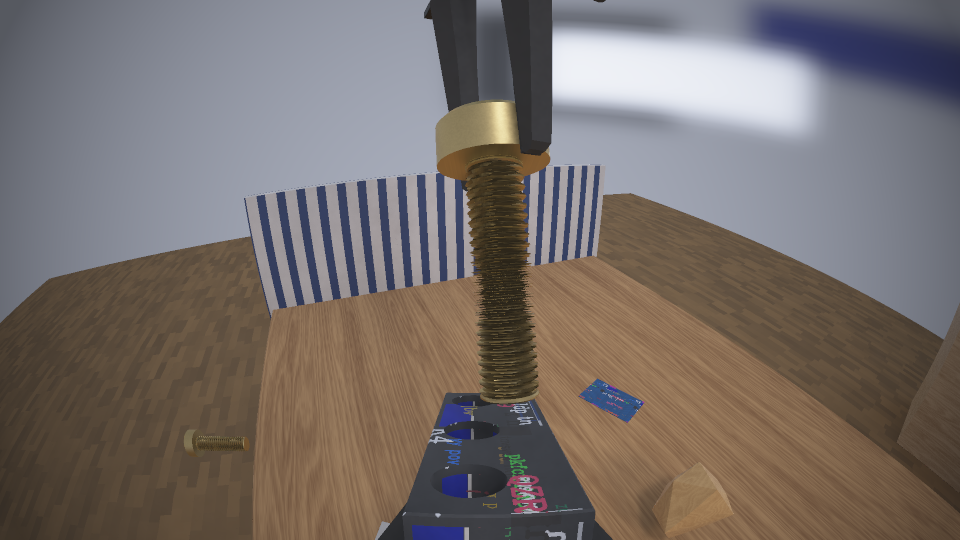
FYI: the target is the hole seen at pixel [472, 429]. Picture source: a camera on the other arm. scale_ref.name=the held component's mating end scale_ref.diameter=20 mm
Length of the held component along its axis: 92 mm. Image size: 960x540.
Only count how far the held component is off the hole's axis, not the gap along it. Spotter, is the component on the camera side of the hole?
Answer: Yes
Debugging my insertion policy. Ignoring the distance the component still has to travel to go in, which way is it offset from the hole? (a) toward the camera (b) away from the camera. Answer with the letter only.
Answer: a
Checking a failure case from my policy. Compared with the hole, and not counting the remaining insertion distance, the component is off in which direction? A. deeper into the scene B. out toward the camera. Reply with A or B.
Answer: B
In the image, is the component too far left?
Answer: No
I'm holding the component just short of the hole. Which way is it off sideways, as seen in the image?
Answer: Right.
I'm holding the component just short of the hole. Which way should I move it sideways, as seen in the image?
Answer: Left.
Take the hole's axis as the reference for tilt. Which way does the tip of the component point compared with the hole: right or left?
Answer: Right
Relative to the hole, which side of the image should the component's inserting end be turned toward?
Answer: Left
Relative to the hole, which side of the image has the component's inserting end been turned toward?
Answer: Right
